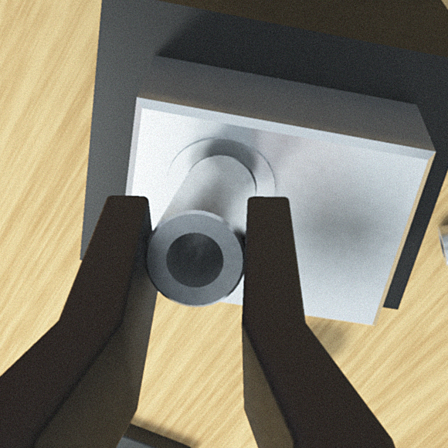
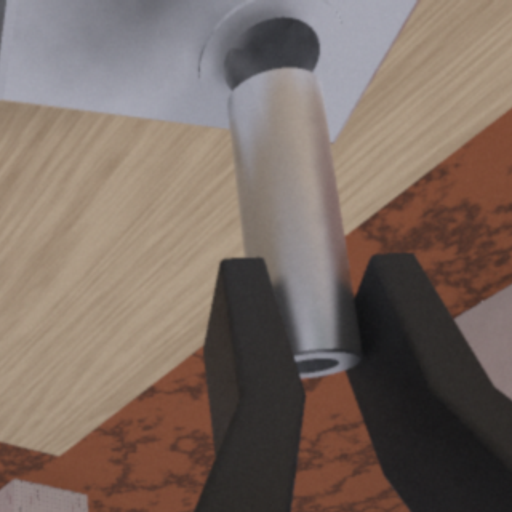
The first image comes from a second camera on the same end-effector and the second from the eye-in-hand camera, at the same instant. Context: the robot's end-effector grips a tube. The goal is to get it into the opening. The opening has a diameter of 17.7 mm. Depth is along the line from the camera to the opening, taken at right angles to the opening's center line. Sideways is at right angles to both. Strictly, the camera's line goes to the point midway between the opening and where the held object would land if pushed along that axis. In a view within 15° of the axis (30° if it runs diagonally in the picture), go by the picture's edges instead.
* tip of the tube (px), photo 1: x=219, y=191
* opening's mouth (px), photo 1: x=220, y=187
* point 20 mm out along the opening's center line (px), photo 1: x=215, y=232
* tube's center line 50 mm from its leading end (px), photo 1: x=196, y=257
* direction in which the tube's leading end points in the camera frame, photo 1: [-0.01, -0.20, 0.98]
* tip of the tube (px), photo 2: x=273, y=97
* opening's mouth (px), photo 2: x=271, y=61
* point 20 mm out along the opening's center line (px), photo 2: x=292, y=133
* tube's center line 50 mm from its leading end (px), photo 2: x=308, y=356
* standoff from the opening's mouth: 6.8 mm
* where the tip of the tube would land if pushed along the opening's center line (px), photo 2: x=267, y=74
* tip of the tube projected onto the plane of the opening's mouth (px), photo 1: x=221, y=177
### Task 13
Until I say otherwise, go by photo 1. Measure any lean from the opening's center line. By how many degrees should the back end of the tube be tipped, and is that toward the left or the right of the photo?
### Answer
3°, toward the right.
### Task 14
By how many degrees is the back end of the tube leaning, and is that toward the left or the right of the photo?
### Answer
3°, toward the left.
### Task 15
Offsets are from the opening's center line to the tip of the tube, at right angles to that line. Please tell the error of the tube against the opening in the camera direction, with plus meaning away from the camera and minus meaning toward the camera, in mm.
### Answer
-2.8 mm
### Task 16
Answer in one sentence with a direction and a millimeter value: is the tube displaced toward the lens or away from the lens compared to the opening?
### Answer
It is displaced 2.8 mm toward the lens.
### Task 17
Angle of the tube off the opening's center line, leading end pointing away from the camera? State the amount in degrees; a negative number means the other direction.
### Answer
18
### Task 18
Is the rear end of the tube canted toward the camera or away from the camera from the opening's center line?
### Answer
toward
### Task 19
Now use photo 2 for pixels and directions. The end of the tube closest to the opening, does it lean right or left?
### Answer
It leans right.
